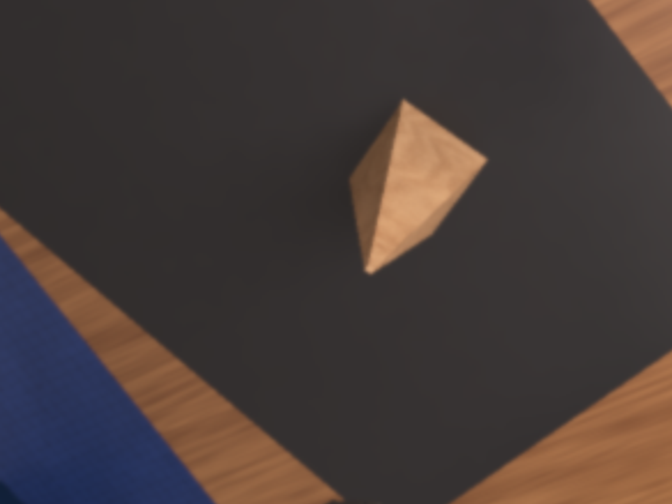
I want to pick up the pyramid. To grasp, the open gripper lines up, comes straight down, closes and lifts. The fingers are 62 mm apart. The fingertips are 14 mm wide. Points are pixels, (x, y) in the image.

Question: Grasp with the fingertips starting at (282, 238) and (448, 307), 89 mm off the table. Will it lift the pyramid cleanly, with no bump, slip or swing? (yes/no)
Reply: no
